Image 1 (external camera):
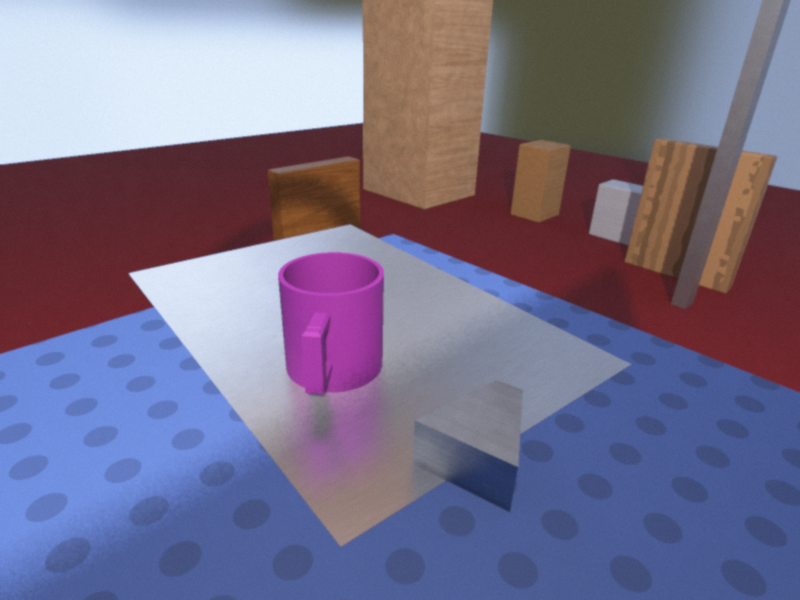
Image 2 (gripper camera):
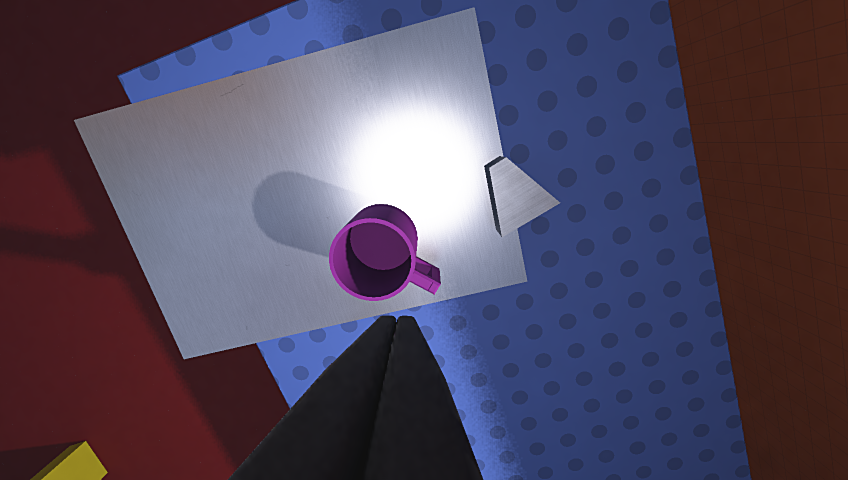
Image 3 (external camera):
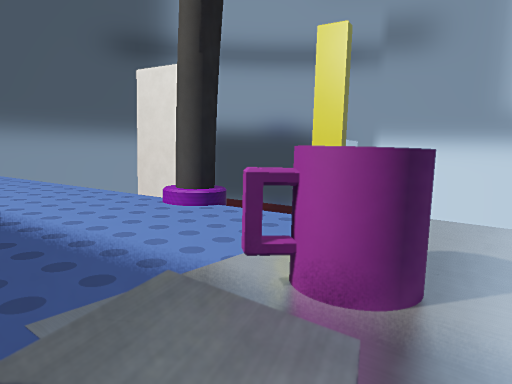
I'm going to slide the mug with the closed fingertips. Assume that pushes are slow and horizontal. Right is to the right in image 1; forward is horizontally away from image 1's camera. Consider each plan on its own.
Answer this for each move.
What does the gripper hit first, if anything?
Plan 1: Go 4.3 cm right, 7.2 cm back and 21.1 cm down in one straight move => Nothing
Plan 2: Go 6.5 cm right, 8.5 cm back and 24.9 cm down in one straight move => The trapezoidal solid steel block
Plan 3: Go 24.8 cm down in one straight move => The mug
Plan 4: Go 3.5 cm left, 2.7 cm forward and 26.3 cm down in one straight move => The mug
